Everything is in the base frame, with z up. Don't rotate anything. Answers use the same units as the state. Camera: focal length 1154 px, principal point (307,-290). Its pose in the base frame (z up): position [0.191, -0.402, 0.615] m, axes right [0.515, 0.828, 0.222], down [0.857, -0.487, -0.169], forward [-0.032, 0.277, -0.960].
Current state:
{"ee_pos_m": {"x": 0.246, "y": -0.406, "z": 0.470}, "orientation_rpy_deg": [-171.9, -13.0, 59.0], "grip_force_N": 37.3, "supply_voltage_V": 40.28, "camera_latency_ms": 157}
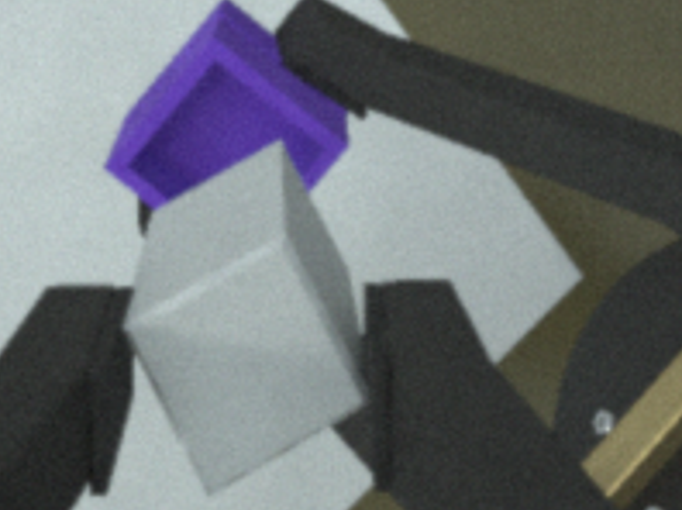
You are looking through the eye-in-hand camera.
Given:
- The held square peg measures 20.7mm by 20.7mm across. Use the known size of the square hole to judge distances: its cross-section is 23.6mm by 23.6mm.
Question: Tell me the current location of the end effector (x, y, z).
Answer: {"x": 0.246, "y": -0.406, "z": 0.470}

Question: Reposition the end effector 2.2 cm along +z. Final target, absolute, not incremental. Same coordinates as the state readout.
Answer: {"x": 0.246, "y": -0.406, "z": 0.492}

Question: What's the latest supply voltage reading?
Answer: 40.28 V

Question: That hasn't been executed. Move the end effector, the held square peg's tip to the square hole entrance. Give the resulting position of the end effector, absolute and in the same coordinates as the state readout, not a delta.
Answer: {"x": 0.241, "y": -0.403, "z": 0.443}
